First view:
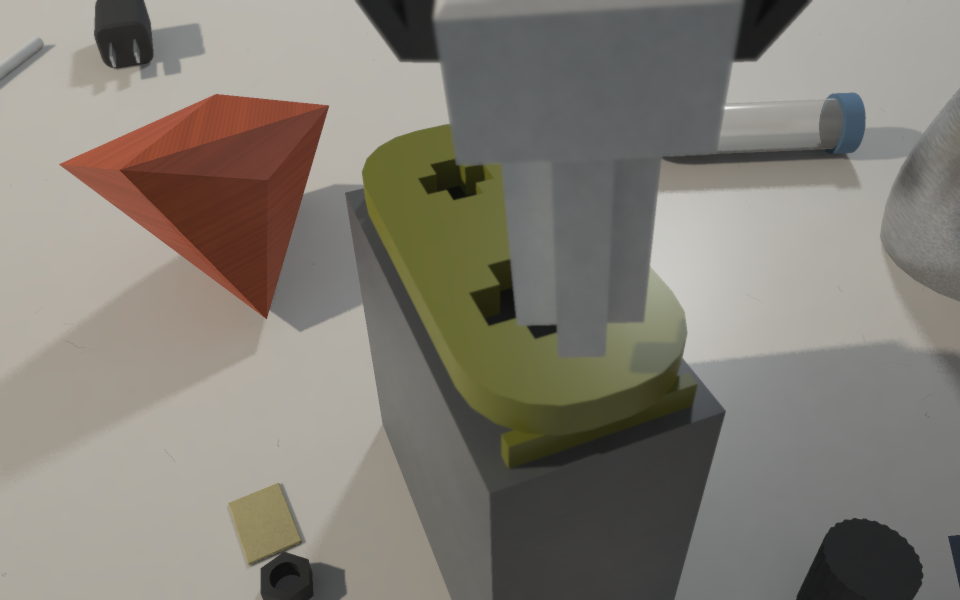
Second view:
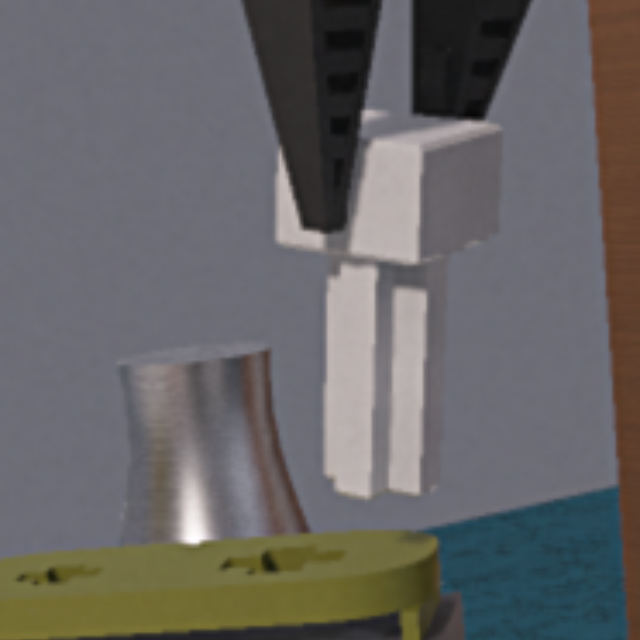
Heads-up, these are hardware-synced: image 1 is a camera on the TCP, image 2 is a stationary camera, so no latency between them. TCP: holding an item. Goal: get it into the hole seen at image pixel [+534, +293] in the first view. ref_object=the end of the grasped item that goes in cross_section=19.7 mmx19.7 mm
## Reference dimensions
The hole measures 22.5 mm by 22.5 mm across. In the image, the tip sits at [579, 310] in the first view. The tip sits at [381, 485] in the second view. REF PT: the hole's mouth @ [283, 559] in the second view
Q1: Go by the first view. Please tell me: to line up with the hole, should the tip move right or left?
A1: Left

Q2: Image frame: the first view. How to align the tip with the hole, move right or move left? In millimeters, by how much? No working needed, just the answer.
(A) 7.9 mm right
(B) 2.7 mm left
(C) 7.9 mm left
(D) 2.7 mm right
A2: C

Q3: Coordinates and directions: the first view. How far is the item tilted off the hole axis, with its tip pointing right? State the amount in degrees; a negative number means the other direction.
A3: +3

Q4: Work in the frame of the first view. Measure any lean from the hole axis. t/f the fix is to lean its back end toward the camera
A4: false

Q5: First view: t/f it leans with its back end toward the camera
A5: true

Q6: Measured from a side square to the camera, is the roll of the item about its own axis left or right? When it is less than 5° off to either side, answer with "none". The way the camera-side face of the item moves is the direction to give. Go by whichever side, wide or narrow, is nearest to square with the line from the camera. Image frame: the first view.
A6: none

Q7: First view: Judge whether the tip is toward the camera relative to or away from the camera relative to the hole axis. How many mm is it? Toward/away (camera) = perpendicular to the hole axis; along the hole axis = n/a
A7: Toward, 17.7 mm

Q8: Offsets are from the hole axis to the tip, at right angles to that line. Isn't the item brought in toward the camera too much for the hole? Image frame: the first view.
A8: Yes

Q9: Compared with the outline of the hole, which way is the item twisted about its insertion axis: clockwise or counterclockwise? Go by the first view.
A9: It's twisted clockwise.

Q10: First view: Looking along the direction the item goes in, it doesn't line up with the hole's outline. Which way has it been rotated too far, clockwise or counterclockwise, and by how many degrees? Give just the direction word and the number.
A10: clockwise 24
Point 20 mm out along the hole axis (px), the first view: [536, 205]
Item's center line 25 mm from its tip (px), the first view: [579, 198]
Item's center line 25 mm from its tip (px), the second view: [385, 349]
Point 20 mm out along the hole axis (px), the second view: [272, 451]
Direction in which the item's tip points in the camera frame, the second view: [0.00, 0.92, 0.39]
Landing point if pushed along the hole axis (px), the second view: [387, 553]
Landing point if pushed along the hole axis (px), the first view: [574, 363]
